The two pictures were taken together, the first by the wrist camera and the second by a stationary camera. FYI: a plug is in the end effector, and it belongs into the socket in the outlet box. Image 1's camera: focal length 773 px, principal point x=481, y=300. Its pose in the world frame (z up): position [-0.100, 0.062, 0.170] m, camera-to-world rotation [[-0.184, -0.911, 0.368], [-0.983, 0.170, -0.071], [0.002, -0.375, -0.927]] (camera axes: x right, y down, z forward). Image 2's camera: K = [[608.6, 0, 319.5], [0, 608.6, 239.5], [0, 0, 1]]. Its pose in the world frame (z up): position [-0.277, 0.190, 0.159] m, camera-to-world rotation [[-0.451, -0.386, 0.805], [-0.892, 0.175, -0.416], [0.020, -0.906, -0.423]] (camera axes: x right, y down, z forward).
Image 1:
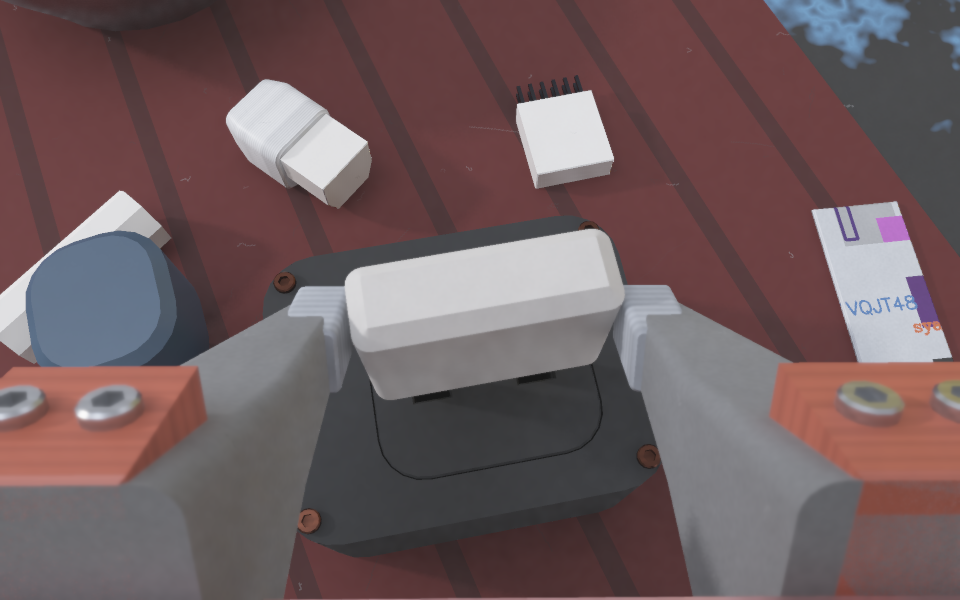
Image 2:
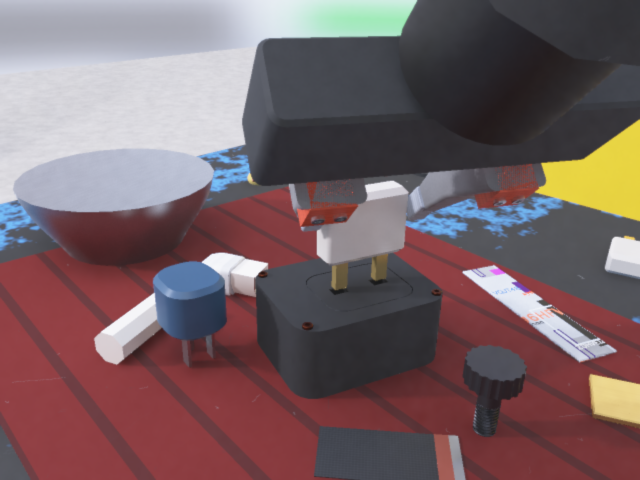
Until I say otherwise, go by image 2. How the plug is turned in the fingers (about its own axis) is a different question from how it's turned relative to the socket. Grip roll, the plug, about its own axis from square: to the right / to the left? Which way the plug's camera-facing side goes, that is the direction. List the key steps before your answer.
Across its bottom, its midline runs from x=333, y=289 to x=383, y=277
Square in the fingers, that would run from x=331, y=286 to x=386, y=279
So it's rolled about 10° to the right
Final answer: right
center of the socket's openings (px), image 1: x=482, y=377
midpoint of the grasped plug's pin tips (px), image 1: x=483, y=374
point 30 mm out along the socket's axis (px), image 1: x=483, y=329
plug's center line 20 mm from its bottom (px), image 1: x=483, y=342
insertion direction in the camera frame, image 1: [0.00, 0.38, 0.93]
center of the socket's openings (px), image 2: x=359, y=285
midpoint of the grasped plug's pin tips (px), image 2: x=359, y=282
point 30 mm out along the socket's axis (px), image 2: x=362, y=229
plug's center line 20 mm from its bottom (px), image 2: x=361, y=245
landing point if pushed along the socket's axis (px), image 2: x=359, y=285
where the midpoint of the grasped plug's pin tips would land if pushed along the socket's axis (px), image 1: x=483, y=375
